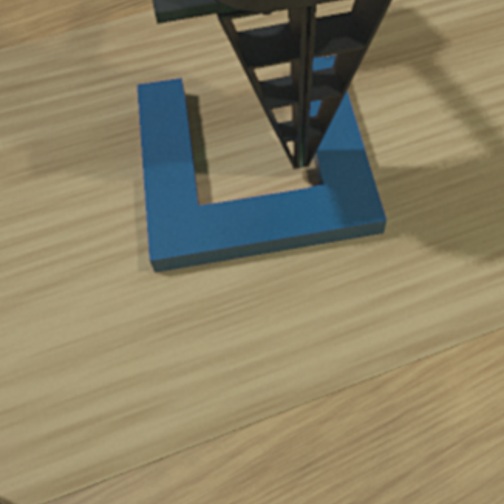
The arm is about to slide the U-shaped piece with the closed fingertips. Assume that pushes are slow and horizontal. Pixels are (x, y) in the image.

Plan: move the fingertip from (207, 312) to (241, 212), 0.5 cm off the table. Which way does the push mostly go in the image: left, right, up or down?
up

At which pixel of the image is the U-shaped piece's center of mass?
(256, 169)

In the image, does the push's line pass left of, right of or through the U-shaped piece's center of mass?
Through it

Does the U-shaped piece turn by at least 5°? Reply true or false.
false
